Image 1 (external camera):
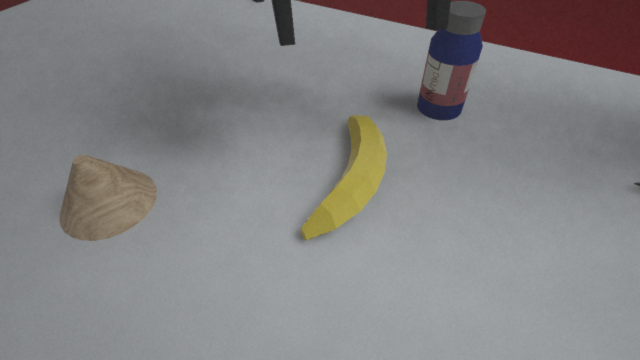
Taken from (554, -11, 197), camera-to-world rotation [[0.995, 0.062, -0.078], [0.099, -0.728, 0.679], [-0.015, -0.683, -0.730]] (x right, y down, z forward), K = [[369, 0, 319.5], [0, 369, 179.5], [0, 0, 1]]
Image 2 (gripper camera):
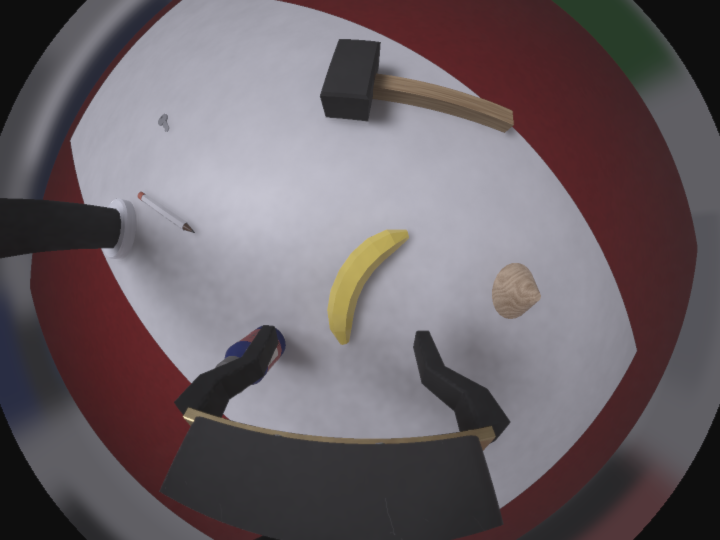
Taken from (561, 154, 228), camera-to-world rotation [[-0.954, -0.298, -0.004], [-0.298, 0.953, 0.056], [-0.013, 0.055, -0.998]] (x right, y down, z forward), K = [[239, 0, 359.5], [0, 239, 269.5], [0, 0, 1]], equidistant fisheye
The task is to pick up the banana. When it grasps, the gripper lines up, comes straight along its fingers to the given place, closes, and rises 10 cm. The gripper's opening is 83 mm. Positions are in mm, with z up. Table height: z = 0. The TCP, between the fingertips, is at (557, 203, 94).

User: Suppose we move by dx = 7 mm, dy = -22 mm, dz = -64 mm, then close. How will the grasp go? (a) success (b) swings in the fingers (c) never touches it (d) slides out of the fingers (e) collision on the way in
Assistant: c
